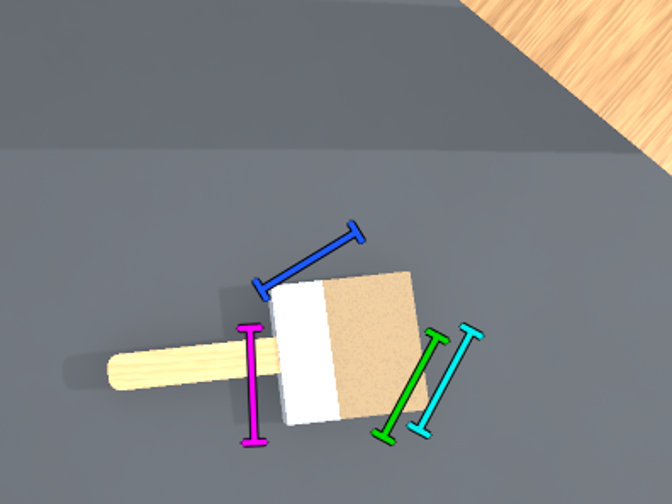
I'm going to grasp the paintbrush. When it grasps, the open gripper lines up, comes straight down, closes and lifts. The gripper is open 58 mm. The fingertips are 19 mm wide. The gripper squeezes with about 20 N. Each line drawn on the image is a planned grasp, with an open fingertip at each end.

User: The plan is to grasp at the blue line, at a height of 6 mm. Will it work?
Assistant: No.
